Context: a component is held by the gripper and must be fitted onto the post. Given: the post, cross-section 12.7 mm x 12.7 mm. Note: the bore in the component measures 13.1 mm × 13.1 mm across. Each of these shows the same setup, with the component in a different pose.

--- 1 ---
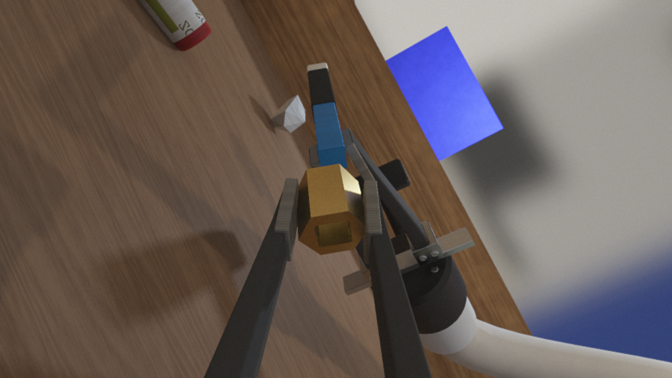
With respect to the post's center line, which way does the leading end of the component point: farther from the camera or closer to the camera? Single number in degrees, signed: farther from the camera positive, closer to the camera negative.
-6

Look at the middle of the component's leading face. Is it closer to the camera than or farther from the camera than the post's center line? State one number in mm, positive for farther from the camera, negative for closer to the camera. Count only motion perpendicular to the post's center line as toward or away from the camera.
-1

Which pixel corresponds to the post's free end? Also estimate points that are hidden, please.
(332, 159)

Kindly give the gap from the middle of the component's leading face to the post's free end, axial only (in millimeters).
21

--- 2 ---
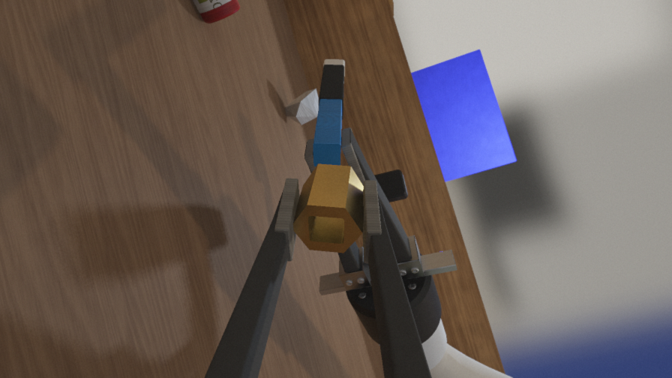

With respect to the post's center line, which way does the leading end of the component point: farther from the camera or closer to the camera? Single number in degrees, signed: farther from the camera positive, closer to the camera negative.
0

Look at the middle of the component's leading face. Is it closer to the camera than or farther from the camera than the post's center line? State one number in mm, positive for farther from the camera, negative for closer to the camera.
+2

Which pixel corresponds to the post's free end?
(326, 155)

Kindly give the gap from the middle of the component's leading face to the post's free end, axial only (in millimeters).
20

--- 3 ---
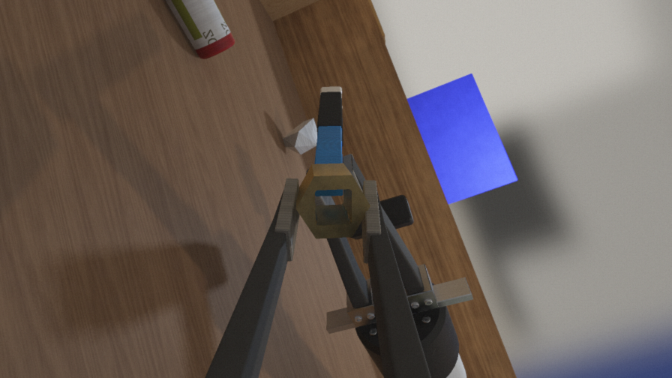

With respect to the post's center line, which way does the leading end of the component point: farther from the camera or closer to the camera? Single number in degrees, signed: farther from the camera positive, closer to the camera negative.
+21

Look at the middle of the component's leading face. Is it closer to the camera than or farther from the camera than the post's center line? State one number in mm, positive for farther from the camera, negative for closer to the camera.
0

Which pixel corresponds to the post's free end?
(328, 184)

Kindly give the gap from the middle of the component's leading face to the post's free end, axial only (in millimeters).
5

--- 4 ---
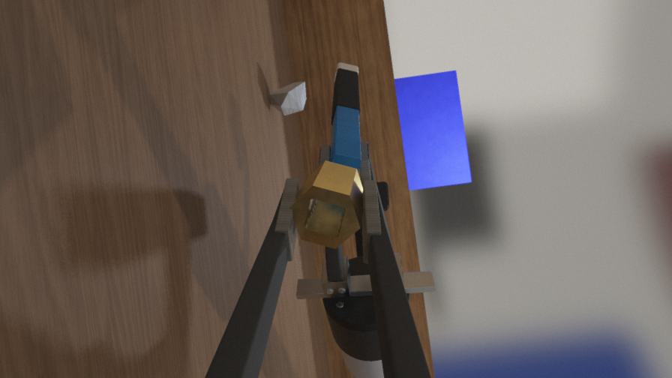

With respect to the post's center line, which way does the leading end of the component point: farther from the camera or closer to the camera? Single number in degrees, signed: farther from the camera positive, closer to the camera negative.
+15

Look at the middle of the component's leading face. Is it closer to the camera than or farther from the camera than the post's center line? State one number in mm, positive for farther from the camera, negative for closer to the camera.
+1

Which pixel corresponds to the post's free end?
(344, 168)

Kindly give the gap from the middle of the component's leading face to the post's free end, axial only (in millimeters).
14

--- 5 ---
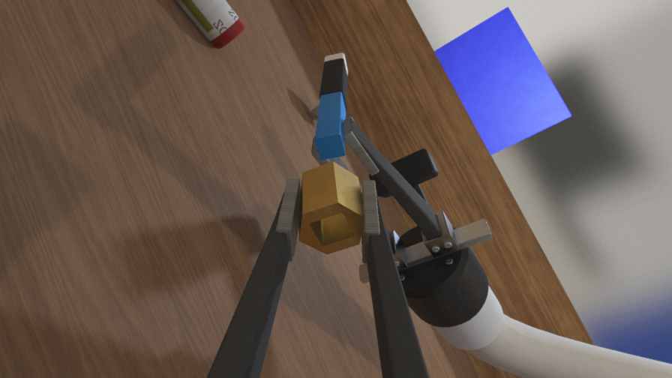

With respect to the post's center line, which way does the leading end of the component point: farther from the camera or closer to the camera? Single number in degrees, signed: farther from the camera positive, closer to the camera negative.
+2

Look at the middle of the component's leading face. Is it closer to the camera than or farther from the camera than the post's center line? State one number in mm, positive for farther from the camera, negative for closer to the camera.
+2

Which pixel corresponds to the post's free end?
(330, 147)

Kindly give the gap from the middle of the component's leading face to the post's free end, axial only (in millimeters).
28

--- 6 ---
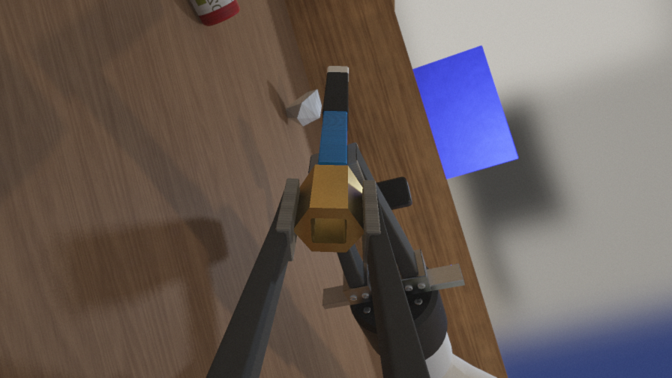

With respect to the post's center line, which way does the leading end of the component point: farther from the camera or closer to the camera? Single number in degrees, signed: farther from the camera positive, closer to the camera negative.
0

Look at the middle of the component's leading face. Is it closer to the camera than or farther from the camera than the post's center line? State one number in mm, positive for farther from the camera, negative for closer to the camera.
0

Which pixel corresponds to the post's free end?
(332, 173)

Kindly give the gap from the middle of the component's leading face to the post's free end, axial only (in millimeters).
9

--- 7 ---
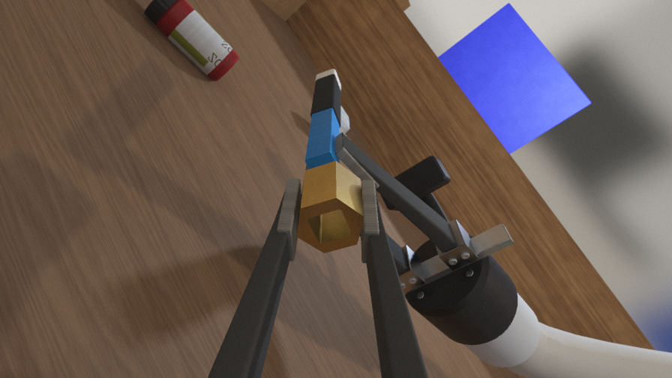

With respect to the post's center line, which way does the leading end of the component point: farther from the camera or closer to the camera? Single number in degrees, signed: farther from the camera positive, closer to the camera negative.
+3

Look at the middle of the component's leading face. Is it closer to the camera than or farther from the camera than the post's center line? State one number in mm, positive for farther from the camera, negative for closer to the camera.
0

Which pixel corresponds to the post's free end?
(322, 167)

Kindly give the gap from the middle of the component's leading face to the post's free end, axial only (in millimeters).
15

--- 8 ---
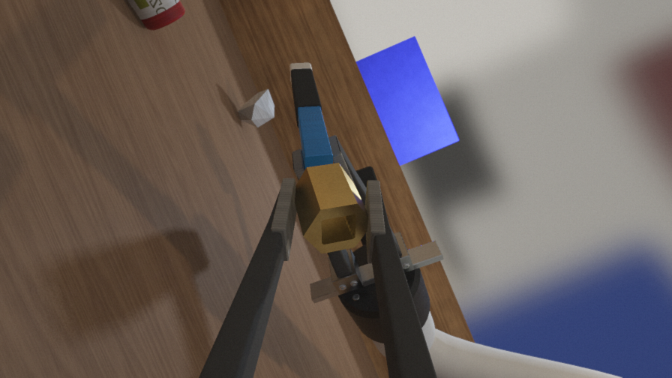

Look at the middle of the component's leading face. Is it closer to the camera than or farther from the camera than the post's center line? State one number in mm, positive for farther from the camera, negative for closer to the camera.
0

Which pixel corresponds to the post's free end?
(319, 167)

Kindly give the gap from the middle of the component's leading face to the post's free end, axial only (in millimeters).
14
